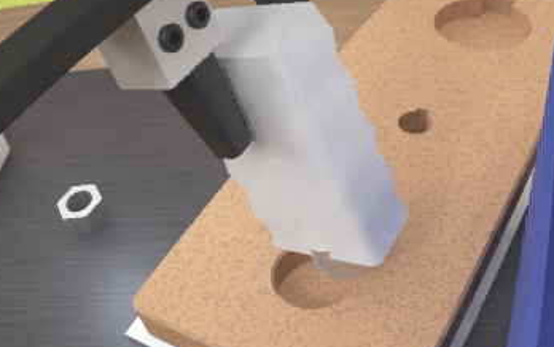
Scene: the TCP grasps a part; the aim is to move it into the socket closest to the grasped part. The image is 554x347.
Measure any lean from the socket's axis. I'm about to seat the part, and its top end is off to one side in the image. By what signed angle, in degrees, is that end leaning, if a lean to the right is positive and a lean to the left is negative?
-15°
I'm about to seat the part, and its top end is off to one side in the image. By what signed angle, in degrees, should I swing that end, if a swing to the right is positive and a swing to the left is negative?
15°
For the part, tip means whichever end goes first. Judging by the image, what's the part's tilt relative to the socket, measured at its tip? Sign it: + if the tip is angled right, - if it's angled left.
15°
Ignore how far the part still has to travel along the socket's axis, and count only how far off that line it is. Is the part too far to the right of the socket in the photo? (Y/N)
Y
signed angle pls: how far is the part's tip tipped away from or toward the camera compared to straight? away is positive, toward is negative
-4°
